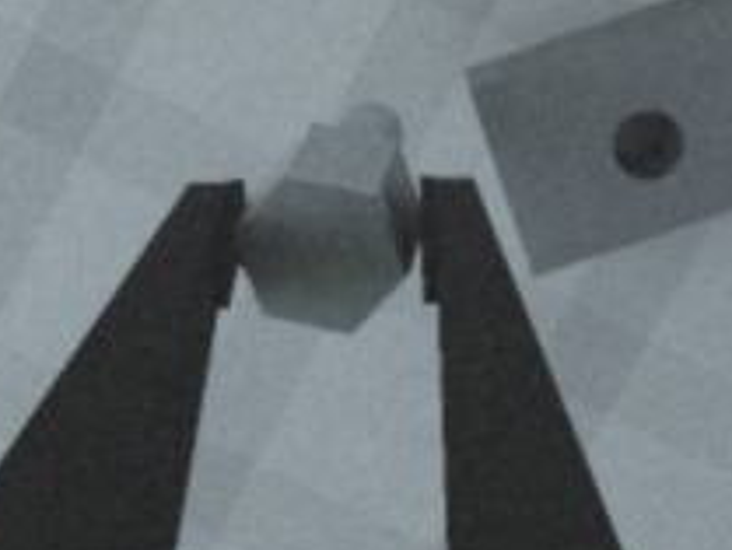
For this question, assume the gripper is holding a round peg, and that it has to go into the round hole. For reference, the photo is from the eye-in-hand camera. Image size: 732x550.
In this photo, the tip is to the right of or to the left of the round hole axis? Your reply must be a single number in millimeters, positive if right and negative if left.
-37.1

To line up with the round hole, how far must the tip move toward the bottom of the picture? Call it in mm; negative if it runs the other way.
2.6

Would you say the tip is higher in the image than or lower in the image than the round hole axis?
Higher

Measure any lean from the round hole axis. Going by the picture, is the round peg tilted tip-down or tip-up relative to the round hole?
tip-up

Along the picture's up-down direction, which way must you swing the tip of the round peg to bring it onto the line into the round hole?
Downward

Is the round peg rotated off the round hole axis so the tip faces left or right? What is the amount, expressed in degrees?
6.3° right

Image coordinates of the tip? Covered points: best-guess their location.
[371, 133]

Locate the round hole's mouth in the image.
[648, 145]

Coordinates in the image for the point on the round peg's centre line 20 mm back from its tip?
[348, 186]

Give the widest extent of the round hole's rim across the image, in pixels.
73

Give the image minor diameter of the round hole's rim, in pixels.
70

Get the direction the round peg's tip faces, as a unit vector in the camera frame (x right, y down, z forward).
[0.08, -0.27, 0.96]

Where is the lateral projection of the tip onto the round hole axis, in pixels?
[652, 150]

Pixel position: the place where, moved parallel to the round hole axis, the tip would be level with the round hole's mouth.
[371, 128]

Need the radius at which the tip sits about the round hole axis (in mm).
37.2
